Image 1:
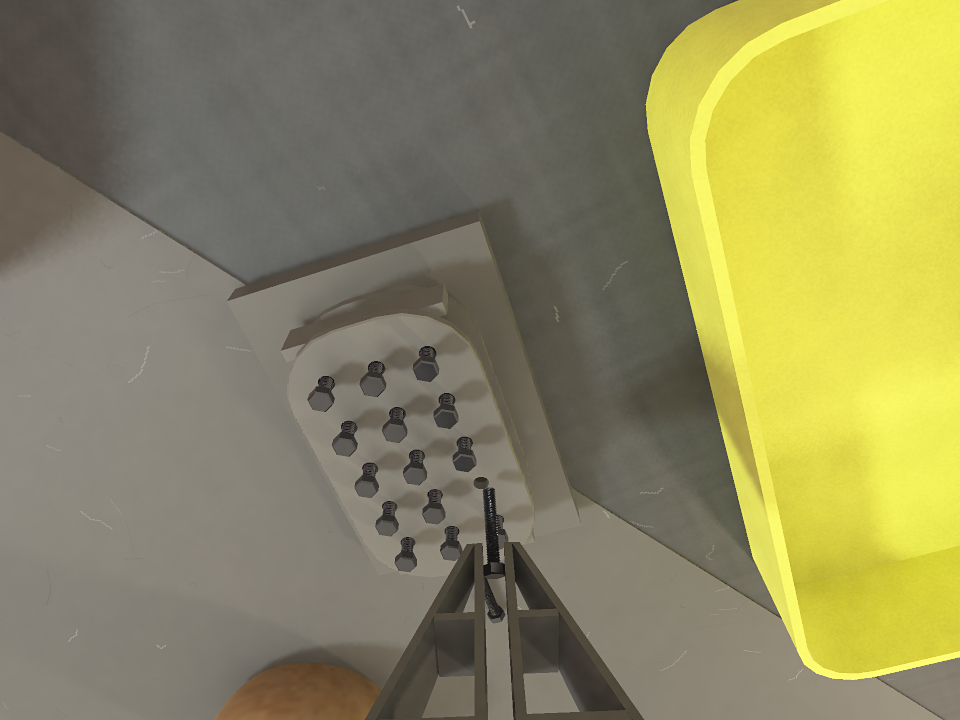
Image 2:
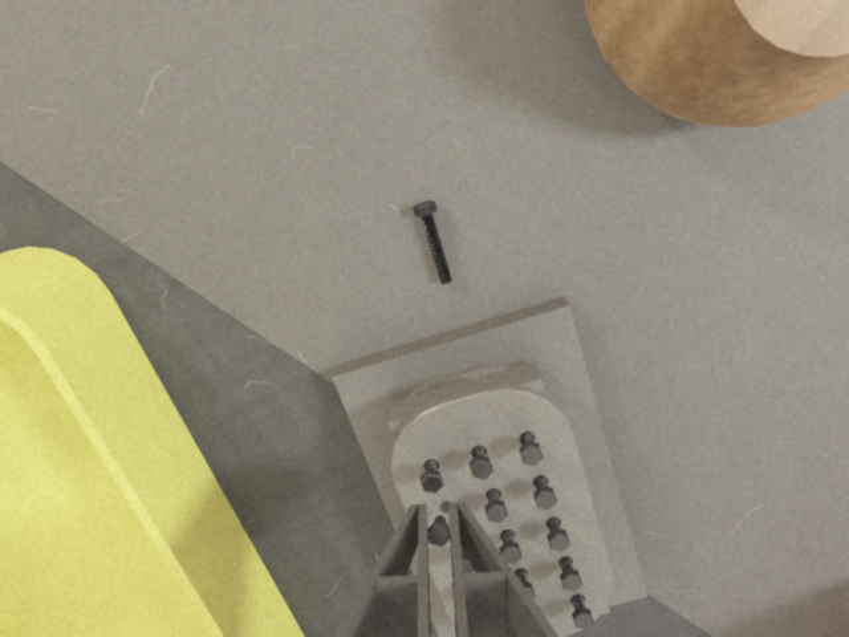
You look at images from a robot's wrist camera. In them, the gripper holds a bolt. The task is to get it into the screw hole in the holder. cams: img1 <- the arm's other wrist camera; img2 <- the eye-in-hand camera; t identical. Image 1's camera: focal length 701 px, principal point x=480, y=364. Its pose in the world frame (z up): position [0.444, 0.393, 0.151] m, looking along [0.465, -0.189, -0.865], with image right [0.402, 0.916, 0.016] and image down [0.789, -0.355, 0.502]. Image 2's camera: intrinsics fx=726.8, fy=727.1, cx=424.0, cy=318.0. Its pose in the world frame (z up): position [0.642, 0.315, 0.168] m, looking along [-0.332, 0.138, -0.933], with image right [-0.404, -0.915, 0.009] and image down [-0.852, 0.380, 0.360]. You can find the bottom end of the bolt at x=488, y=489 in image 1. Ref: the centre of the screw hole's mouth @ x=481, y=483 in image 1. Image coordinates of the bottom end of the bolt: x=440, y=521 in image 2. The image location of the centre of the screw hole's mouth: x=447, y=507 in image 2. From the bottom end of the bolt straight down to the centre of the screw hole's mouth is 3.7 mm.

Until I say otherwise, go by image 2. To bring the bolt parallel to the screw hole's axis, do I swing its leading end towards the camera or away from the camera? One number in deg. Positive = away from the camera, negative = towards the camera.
-29
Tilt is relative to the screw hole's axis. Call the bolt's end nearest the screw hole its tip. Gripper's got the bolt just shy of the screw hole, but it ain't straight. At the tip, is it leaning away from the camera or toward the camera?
Away
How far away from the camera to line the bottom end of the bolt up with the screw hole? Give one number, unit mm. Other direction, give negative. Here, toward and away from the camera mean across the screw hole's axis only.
-1.0
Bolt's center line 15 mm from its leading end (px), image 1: x=493, y=553
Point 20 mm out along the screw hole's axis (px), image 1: x=482, y=544
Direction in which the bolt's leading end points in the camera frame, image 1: [-0.06, -0.86, 0.51]
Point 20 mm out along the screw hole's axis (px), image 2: x=450, y=564
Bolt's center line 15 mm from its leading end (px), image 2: x=439, y=531
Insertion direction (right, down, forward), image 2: [-0.01, -0.36, 0.93]
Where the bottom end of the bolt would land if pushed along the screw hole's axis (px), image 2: x=439, y=511
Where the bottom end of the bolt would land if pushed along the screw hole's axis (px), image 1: x=488, y=479
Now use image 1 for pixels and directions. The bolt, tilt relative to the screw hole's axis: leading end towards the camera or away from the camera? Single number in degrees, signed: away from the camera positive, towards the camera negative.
-29
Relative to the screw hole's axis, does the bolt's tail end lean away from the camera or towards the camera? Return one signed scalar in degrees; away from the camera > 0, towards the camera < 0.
29
